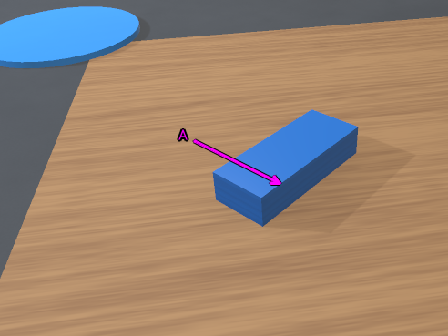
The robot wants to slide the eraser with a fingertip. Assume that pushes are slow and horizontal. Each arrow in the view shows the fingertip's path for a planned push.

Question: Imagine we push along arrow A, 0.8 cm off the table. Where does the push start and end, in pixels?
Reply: From (194, 141) to (279, 183)

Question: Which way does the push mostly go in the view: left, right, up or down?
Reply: right

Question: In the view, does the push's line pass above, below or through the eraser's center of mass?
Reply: Below it

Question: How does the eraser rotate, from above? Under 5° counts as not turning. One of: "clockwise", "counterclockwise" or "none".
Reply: counterclockwise
